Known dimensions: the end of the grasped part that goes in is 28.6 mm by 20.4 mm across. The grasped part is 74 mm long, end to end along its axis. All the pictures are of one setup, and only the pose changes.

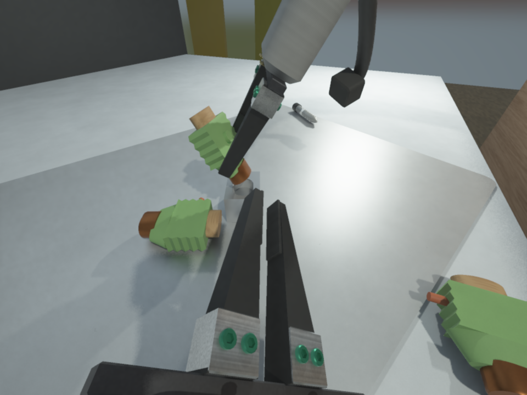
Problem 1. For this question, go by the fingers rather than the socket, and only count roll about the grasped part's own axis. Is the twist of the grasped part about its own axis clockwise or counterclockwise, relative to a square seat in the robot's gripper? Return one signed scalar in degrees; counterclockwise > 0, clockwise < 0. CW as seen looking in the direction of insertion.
-6

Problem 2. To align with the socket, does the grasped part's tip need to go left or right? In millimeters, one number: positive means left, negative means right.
0.2

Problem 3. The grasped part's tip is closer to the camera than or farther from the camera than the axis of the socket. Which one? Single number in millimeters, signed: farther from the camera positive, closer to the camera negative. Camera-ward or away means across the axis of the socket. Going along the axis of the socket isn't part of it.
2.3

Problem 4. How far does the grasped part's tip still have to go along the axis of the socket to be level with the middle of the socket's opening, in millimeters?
10.3 mm

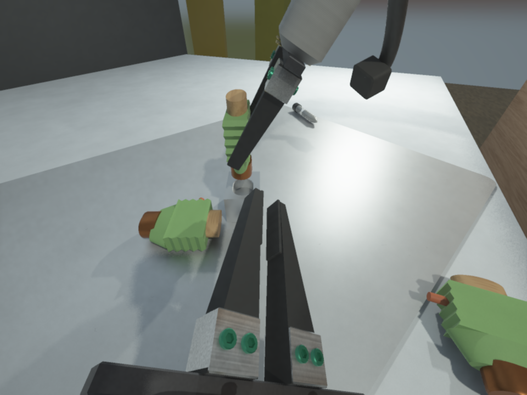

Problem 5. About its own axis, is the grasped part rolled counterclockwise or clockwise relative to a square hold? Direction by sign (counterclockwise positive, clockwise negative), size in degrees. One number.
4

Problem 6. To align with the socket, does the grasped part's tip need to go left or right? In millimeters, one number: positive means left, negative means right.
-0.1

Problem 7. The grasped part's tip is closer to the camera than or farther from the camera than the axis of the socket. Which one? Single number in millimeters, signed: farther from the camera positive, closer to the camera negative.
0.0

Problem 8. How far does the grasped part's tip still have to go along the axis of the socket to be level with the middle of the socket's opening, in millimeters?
18.1 mm

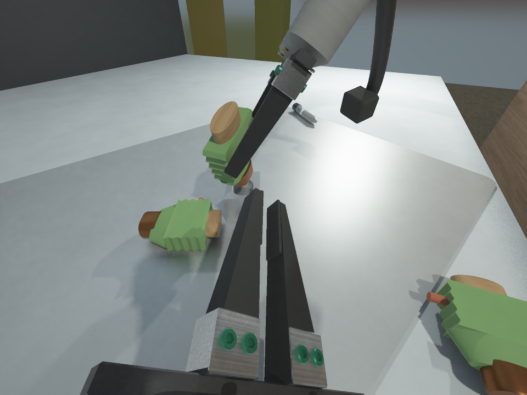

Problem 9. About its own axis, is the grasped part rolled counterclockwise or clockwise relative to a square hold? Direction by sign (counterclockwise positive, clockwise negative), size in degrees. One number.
-24

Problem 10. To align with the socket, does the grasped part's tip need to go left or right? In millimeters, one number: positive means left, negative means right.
-0.4

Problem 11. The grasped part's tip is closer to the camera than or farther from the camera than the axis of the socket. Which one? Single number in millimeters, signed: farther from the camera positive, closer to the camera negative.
-2.6

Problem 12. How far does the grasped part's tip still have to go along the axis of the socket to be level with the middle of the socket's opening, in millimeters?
16.0 mm

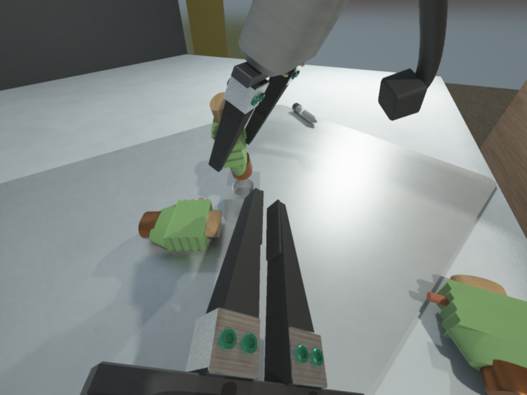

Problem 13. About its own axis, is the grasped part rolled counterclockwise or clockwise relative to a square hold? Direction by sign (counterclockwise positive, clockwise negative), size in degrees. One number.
27

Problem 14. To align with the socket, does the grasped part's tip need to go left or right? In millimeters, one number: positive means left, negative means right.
0.8

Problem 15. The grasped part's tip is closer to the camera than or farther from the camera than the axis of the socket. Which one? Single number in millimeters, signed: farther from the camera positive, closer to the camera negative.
4.0

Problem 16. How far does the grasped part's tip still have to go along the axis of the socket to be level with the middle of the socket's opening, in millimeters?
16.6 mm

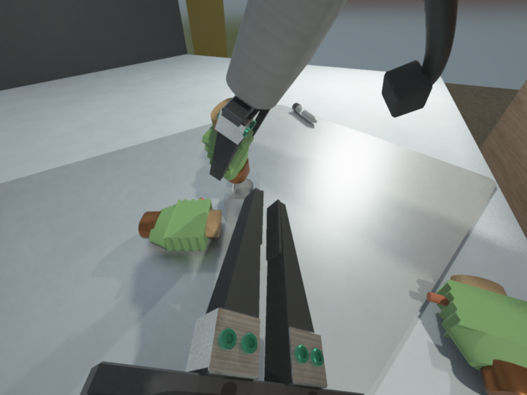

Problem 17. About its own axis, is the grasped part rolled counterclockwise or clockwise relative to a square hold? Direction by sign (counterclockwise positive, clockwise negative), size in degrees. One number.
4

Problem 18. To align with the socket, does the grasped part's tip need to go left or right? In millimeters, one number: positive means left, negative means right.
-3.5

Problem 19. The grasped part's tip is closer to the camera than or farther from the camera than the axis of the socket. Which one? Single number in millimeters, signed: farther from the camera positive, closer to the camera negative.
4.8

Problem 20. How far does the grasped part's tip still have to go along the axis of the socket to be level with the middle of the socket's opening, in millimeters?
12.4 mm

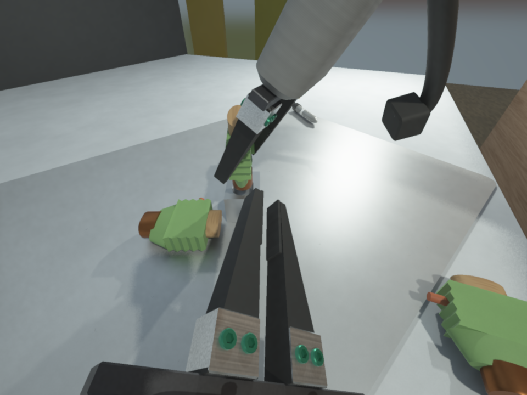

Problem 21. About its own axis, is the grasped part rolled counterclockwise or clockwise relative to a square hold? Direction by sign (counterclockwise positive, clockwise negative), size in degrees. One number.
27

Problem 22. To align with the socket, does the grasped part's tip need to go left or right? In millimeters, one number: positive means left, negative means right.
0.0

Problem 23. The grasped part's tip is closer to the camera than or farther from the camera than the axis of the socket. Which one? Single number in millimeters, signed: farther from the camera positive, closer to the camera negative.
0.1

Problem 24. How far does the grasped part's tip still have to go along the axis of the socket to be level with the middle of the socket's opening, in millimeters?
7.0 mm

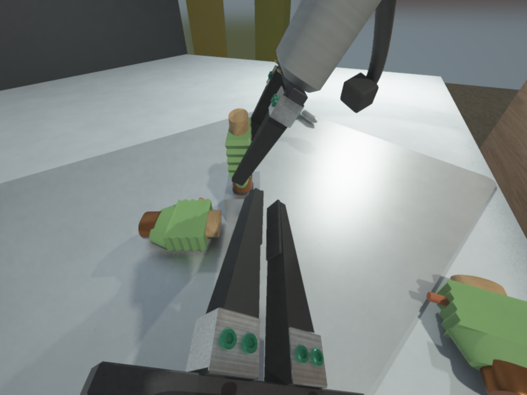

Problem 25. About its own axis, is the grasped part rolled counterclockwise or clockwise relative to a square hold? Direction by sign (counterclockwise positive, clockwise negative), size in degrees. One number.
0

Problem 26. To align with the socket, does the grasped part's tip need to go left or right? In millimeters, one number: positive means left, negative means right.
0.0

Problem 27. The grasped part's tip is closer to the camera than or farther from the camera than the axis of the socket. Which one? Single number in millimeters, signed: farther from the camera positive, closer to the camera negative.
0.0

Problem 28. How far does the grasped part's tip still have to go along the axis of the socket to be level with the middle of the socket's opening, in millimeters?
1.9 mm

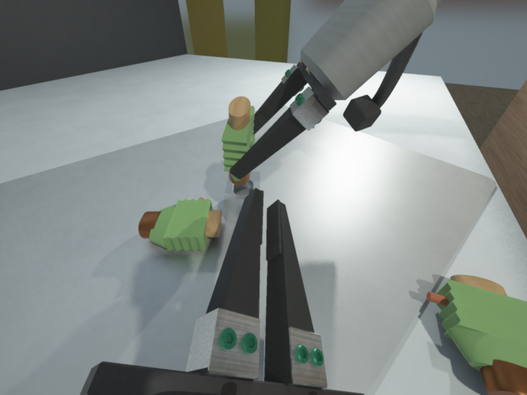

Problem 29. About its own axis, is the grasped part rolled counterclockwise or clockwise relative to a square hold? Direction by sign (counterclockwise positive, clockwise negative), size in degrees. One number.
-5

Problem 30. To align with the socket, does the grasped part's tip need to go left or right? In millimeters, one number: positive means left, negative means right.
-2.3

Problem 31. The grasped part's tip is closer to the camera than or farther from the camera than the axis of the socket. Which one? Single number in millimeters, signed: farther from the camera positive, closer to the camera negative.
0.3

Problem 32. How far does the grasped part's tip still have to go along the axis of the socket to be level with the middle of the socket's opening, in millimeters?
13.8 mm
